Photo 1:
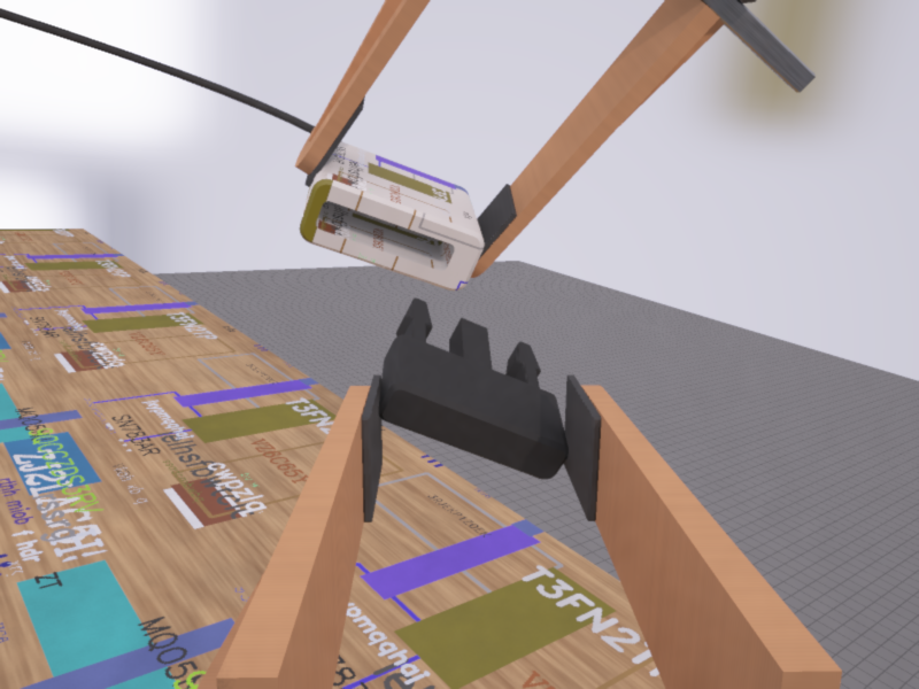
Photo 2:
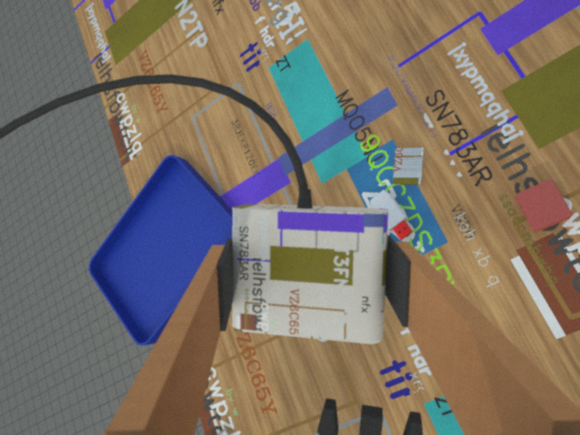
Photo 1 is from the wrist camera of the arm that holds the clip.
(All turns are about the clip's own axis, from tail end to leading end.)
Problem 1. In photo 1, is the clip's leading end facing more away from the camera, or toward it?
Away
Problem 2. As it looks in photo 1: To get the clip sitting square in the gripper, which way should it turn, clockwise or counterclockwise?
Counterclockwise
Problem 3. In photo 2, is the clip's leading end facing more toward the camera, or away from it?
Toward
